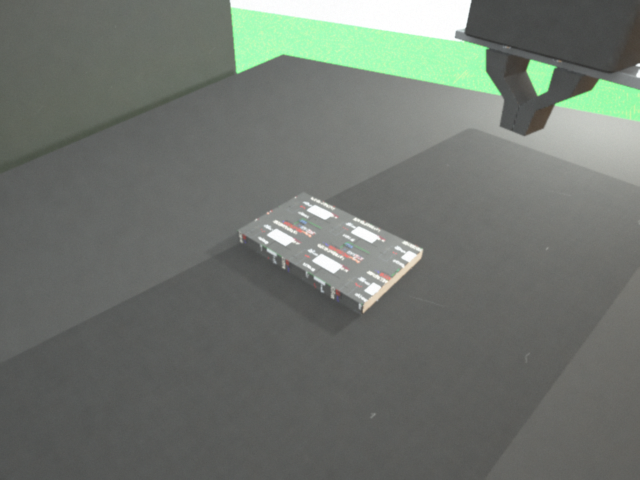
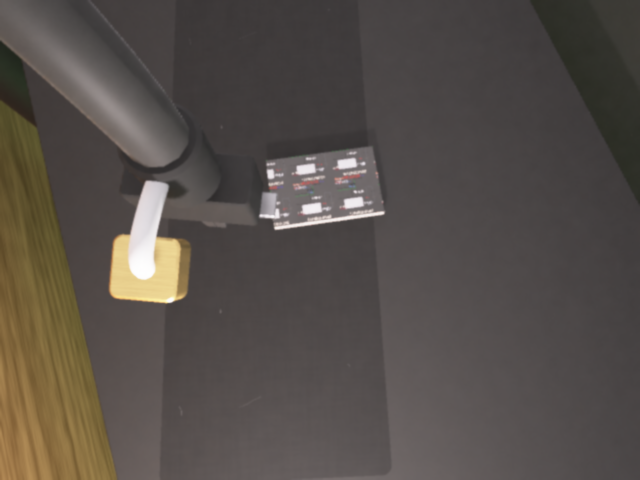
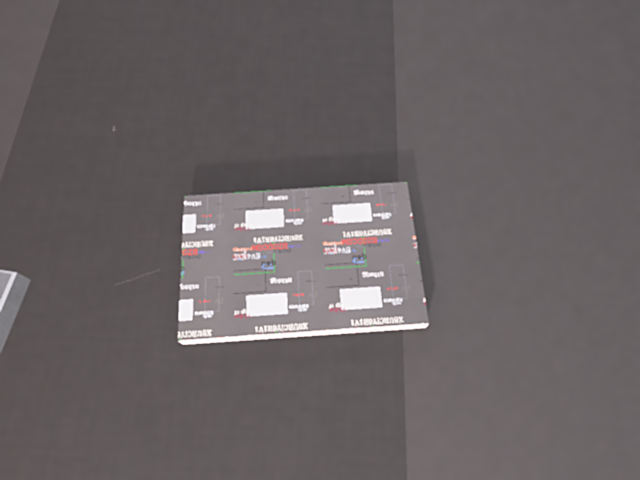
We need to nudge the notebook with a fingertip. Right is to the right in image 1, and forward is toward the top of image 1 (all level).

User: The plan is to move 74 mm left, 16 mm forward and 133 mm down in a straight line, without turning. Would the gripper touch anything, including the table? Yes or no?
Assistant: Yes
